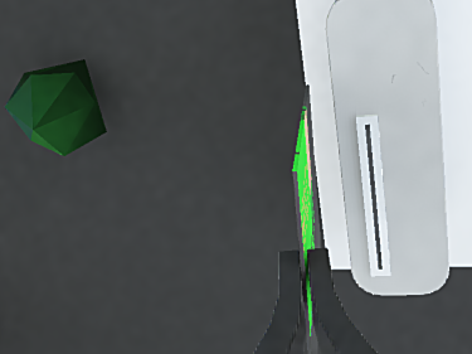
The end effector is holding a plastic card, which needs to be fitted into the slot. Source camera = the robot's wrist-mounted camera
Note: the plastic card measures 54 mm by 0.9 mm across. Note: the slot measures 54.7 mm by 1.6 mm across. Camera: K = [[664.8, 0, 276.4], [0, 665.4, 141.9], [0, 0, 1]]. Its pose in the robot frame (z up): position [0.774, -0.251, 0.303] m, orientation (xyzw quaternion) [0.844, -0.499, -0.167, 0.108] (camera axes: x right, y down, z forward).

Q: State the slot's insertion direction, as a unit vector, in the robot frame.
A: [0.00, 0.00, -1.00]
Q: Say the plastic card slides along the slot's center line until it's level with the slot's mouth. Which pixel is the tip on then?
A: [316, 155]
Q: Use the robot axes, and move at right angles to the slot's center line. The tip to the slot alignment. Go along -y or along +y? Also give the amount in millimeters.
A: -y, 24.7 mm
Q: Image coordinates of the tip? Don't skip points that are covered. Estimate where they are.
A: [313, 164]
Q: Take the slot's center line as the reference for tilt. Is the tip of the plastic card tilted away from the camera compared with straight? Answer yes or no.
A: yes
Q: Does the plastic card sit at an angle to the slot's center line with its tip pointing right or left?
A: Left
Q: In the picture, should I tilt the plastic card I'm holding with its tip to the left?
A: No
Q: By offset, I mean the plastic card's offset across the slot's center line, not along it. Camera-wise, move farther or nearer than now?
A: Farther
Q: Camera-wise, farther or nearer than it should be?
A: Nearer
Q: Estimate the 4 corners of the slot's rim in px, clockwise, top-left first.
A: [365, 126], [369, 126], [382, 267], [377, 267]
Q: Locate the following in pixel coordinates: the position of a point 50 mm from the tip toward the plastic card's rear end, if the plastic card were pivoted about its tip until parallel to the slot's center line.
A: [289, 237]
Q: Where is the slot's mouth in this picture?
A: [374, 199]
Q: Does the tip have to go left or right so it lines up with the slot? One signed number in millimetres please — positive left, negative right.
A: -22.0
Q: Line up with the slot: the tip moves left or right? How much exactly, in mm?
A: Right, 22.0 mm
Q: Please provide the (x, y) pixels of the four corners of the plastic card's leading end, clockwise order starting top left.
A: [306, 88], [309, 88], [320, 236], [317, 236]
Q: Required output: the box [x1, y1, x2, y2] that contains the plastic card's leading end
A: [306, 88, 320, 236]
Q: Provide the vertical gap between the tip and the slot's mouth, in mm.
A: 7.9 mm
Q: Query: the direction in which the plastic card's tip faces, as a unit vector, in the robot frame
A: [-0.11, 0.06, -0.99]
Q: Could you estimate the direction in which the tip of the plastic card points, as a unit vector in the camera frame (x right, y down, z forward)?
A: [0.07, -0.28, 0.96]
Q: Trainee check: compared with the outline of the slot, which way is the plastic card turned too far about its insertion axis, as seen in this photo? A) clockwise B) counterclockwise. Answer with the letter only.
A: A
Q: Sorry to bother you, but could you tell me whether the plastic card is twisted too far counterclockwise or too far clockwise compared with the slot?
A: Clockwise
